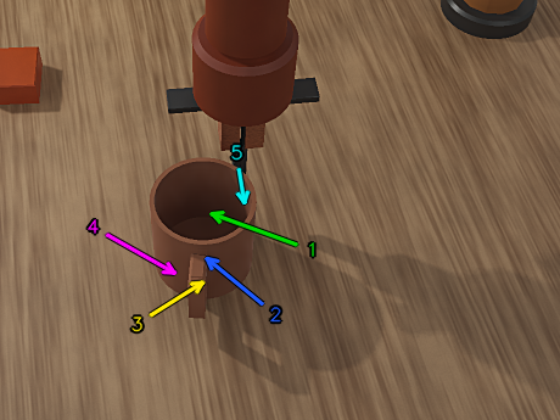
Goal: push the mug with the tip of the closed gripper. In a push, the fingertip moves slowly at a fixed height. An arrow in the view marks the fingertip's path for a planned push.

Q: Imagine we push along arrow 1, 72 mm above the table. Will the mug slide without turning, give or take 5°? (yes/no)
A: yes

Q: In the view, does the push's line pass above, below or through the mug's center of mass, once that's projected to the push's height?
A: Through it

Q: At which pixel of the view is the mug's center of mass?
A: (202, 240)

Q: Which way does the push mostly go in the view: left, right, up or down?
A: left

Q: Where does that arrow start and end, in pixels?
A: From (296, 244) to (212, 213)
